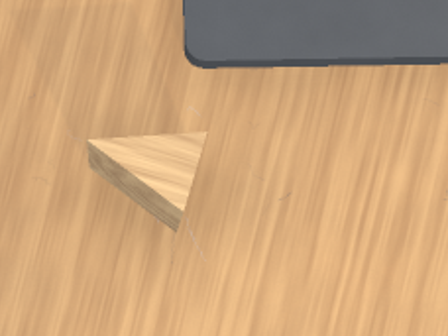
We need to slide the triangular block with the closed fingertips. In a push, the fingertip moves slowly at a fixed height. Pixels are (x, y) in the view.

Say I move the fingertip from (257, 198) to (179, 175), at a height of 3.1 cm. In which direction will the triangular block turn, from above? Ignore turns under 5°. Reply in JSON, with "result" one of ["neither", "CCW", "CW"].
{"result": "neither"}
